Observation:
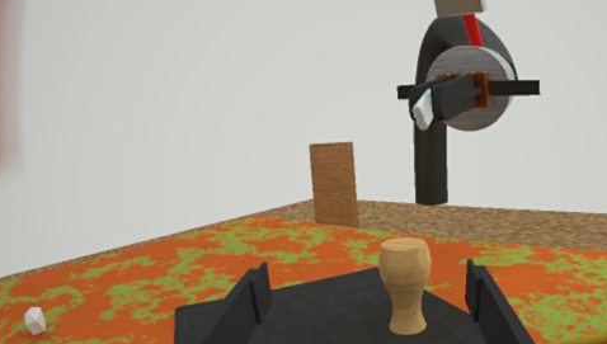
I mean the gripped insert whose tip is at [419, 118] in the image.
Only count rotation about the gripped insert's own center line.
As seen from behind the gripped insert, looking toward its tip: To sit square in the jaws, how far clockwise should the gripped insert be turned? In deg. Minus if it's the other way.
-13
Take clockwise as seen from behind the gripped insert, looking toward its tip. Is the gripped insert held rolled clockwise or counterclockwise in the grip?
Clockwise
